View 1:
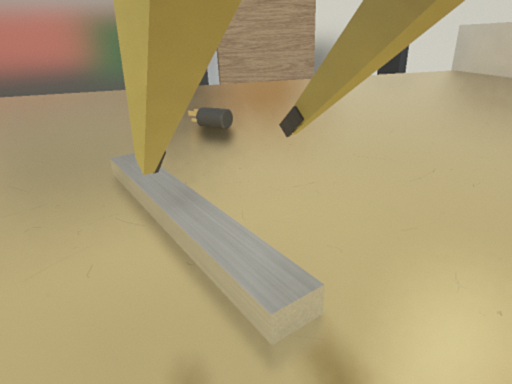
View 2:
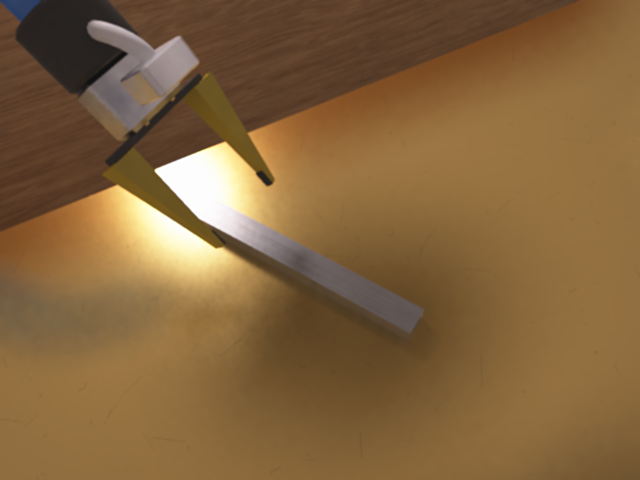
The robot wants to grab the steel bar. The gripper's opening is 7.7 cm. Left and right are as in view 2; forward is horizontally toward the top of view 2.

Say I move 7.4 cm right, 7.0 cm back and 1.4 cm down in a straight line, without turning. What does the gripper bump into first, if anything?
Nothing
